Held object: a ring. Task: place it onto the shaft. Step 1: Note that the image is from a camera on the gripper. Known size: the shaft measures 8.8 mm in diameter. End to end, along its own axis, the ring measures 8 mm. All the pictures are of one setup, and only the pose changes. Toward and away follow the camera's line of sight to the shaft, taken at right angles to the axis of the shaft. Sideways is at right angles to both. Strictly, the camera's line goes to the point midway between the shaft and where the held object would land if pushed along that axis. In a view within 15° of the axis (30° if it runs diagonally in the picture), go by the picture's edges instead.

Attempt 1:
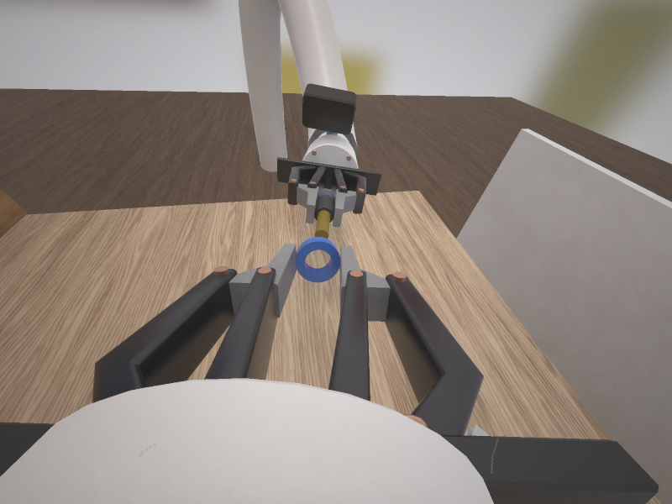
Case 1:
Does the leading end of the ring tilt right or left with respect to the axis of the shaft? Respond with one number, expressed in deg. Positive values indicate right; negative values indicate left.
-6
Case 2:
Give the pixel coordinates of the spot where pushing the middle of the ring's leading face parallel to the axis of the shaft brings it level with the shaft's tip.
(321, 230)

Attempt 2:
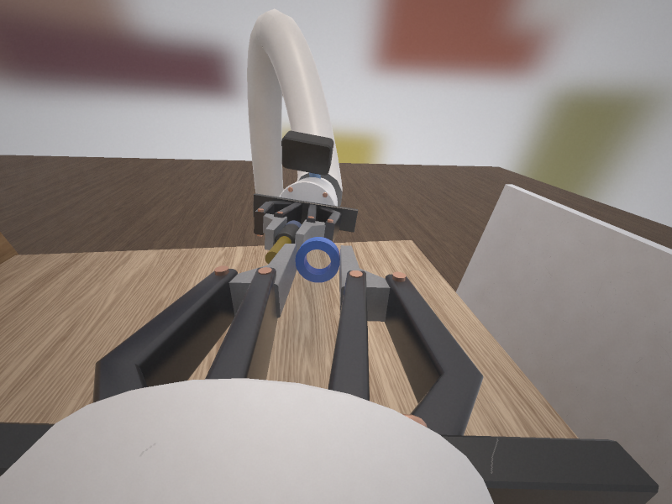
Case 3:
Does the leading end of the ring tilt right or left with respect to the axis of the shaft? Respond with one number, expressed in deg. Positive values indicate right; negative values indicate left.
+2
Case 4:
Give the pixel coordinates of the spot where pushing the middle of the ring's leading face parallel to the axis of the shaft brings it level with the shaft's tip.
(320, 251)

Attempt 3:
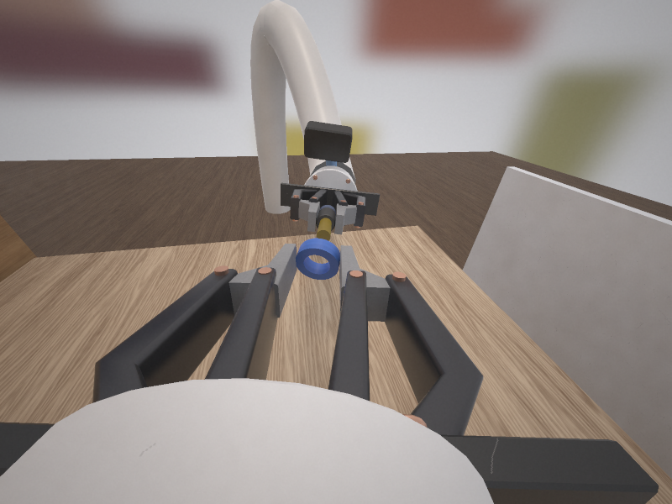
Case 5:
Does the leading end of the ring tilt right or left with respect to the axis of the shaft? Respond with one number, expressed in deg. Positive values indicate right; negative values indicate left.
+4
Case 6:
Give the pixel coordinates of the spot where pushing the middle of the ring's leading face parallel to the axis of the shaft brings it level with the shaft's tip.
(323, 236)

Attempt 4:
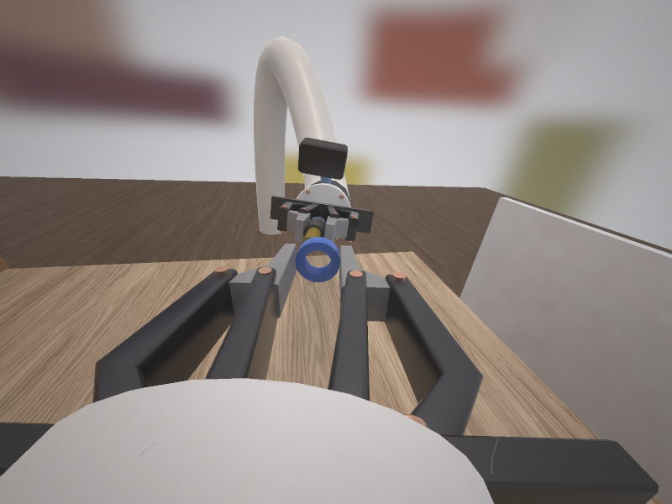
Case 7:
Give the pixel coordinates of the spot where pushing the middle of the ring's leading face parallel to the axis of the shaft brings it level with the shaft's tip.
(320, 250)

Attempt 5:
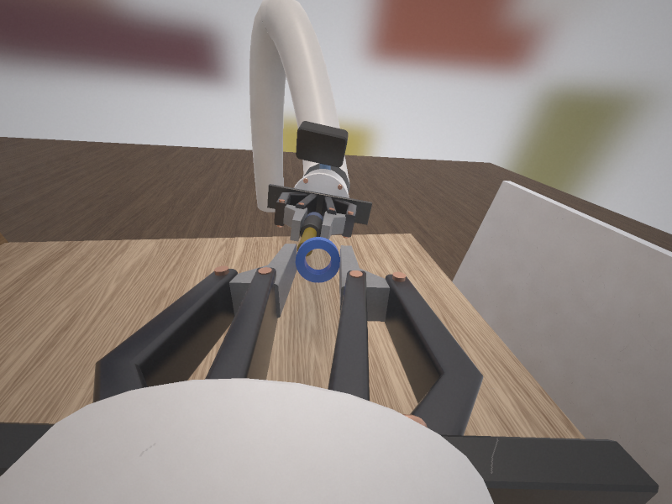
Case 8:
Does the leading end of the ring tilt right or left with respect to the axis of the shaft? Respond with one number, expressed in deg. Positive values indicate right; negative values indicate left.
-1
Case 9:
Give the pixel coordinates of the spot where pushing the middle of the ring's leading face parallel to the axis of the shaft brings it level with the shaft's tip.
(320, 247)

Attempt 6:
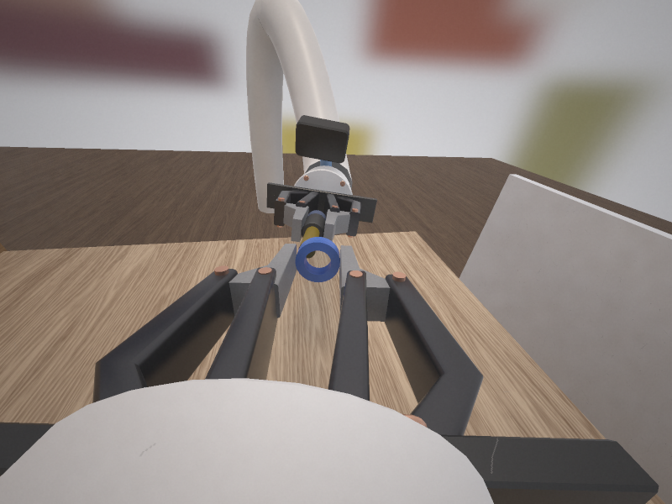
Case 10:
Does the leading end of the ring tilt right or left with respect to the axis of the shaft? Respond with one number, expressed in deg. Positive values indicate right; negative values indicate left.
0
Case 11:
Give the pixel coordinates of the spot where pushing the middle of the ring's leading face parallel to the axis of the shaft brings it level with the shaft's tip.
(319, 255)

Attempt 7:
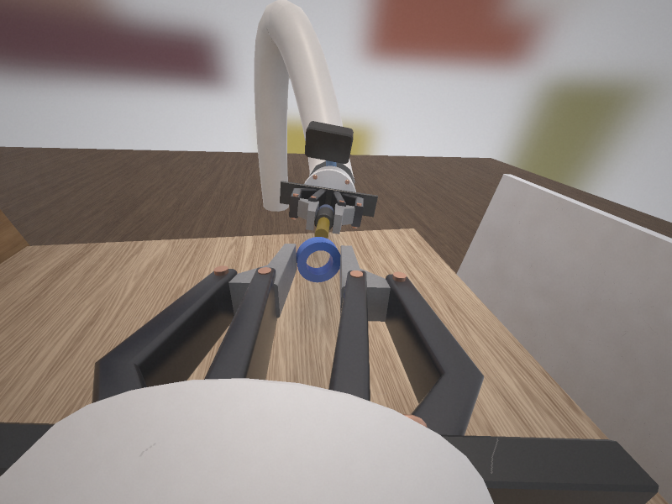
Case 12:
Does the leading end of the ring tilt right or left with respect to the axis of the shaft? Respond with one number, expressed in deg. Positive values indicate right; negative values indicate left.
-14
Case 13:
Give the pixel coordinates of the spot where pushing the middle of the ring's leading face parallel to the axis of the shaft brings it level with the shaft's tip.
(321, 236)

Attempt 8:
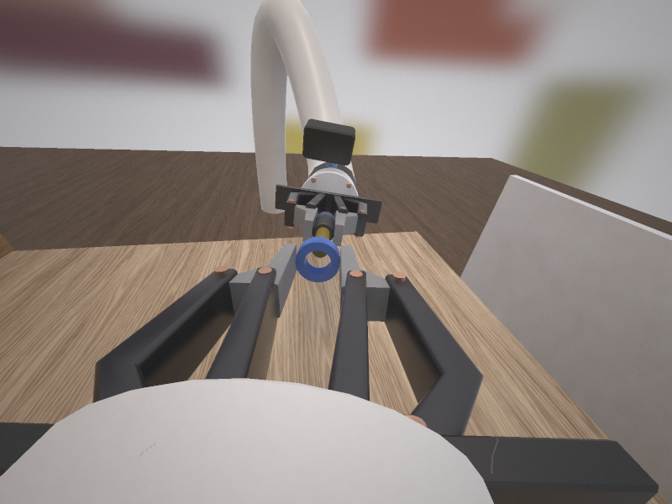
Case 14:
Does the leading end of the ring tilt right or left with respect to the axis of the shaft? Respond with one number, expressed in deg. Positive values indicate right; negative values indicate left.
0
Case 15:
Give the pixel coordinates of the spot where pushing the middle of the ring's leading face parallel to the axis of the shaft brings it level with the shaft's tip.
(320, 250)
